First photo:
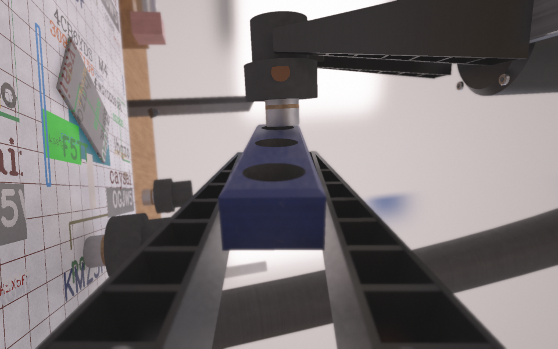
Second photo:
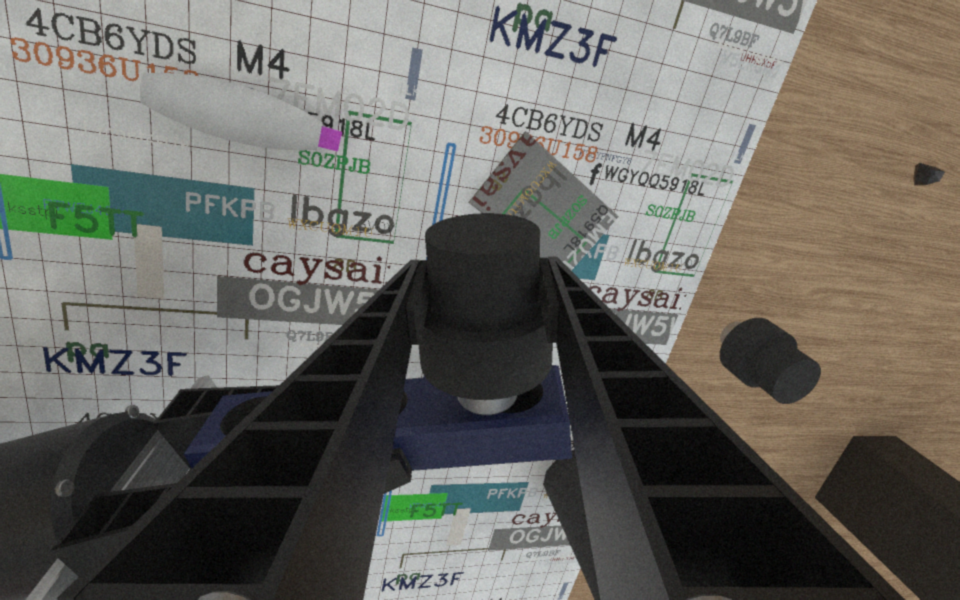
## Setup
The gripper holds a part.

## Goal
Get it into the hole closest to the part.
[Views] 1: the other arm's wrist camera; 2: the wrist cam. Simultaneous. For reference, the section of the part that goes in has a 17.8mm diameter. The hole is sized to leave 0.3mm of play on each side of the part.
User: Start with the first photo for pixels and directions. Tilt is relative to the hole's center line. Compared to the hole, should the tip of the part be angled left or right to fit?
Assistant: Left.

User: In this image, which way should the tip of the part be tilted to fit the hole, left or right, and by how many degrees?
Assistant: Left, 2 degrees

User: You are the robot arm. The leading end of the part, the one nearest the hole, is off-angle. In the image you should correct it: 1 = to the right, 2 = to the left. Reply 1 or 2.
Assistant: 2

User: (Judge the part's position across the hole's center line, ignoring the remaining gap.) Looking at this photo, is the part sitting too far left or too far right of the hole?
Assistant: It's sitting too far right.

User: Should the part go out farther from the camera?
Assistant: Yes

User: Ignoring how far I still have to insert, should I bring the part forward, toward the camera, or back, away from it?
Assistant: I should bring it back.

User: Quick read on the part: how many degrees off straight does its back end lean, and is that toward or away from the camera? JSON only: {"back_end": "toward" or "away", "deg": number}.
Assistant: {"back_end": "away", "deg": 6}

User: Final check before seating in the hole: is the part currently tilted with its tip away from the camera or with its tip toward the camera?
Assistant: It is tilted with its tip 6° toward the camera.

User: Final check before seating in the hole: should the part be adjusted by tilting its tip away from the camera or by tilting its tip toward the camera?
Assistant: It should be adjusted by tilting its tip 6° away from the camera.
